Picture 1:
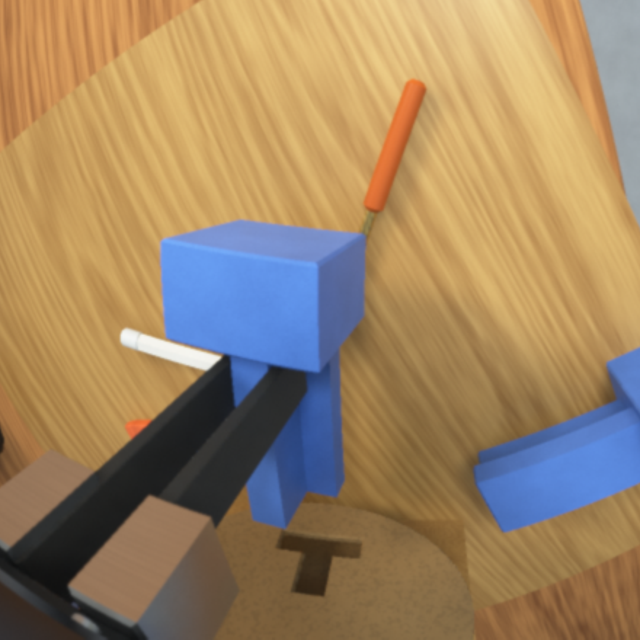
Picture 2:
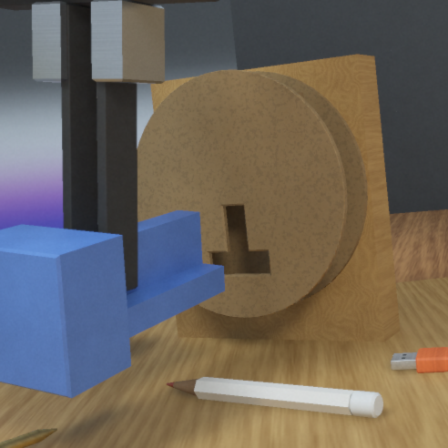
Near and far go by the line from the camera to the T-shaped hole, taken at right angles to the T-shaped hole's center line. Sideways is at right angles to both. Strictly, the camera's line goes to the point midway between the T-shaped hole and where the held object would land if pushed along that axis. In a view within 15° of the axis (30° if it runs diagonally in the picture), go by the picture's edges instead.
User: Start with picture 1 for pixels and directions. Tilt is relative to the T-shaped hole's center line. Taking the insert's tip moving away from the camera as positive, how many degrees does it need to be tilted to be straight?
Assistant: 3°

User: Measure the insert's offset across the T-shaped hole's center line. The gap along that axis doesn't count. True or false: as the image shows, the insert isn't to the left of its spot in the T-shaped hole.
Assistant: False

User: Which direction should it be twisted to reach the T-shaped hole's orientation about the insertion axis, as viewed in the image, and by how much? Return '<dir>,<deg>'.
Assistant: counterclockwise,7

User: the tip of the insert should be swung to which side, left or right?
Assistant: right

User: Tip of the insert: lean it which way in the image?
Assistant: Right

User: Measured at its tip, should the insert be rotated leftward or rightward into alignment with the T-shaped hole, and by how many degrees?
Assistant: Rightward, 3°

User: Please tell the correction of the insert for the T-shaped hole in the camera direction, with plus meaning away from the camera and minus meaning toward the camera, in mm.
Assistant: +1.5 mm

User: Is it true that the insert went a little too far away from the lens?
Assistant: No

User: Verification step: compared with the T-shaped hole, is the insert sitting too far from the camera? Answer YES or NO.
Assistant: NO
